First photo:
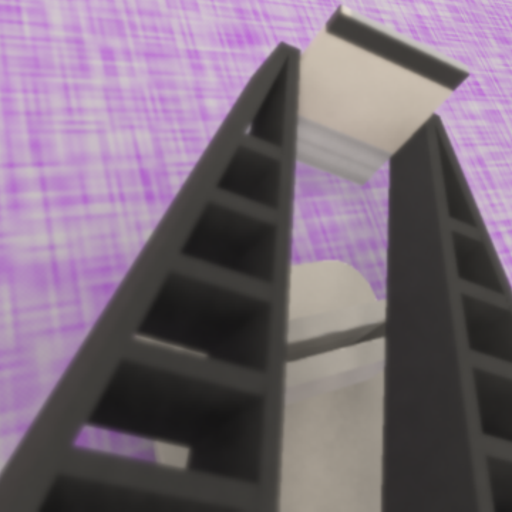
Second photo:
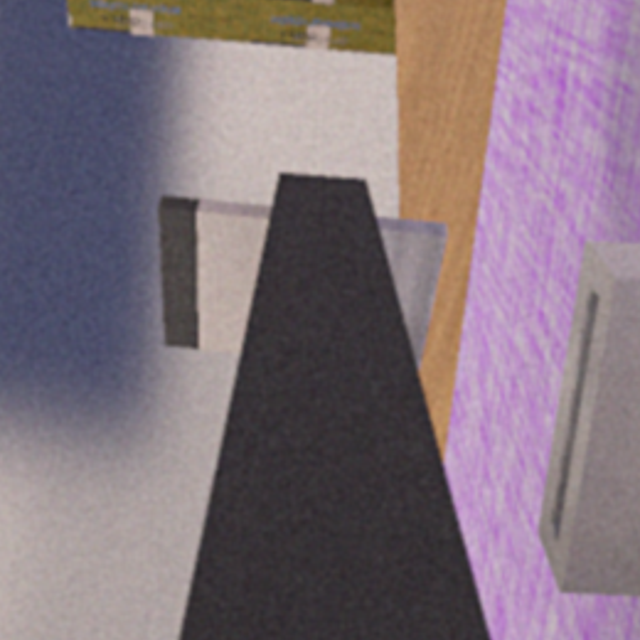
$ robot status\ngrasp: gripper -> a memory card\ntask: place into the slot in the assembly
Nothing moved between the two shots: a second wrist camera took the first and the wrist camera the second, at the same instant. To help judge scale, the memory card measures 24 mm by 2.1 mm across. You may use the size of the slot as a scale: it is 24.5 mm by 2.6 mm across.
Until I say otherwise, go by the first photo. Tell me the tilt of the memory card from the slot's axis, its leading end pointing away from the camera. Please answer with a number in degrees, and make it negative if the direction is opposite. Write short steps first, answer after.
Leading end at (303, 159)
30 mm back along its center line: (400, 48)
If it were straight, that would be at (405, 58)
The difference has a component of 3.5 px away from the camera
At about 3.66 px/mm, that's 3.5 / 3.66 = 1.0 mm
Its tail end leans asin(1.0 / 30) = 2° that way, so its leading end points towards the camera
Answer: -2
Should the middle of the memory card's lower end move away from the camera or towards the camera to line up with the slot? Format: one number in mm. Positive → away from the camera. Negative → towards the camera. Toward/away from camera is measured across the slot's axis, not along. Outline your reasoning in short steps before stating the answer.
The first photo: leading end at (303, 159), slot at (336, 340)
The second photo: leading end at (432, 301), slot at (573, 416)
Let g be the gap along the axis, d the offset away from the first photo's camera, and s the offset downward in the first photo
s ≈ -26.3 mm
In the first photo it looks 10.6 mm out along the axis: 0.64 g + 0.76 d + 0.12 s = 10.6
In the second photo it looks 16.2 mm out along the axis: 0.96 g - 0.02 d - 0.29 s = 16.2
Solving: g = 9.1 mm, d = 10.4 mm
Answer: -10.4
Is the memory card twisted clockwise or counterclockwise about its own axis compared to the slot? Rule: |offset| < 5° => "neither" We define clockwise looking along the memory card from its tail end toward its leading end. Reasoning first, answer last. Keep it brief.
Across its leading end, its midline runs from (241, 135) to (361, 182)
Matched to the slot, that would run from (245, 162) to (355, 157)
So it's rolled about 26° clockwise
Answer: clockwise
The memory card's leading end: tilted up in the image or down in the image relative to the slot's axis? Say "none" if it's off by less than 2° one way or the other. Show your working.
Leading end at (303, 159)
30 mm back along its center line: (400, 48)
If it were straight, that would be at (405, 58)
The difference has a component of 11.6 px up in the image
At about 6.46 px/mm, that's 11.6 / 6.46 = 1.8 mm
Its tail end leans asin(1.8 / 30) = 3° that way, so its leading end points down in the image
Answer: down
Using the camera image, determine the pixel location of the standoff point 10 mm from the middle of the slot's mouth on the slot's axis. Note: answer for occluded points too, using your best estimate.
(371, 315)
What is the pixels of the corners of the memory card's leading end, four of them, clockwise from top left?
(242, 131), (361, 177), (361, 186), (241, 140)
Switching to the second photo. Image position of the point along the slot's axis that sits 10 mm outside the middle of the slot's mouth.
(466, 409)
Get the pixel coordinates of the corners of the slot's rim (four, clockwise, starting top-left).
(589, 287), (598, 298), (557, 540), (550, 523)
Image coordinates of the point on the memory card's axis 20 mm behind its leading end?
(263, 284)
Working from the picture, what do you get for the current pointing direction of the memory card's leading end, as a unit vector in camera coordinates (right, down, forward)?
[1.00, 0.10, 0.01]
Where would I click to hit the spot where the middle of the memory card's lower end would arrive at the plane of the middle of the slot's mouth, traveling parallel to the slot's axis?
(509, 306)
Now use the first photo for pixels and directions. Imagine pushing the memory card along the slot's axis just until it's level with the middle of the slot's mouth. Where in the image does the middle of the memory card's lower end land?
(277, 185)
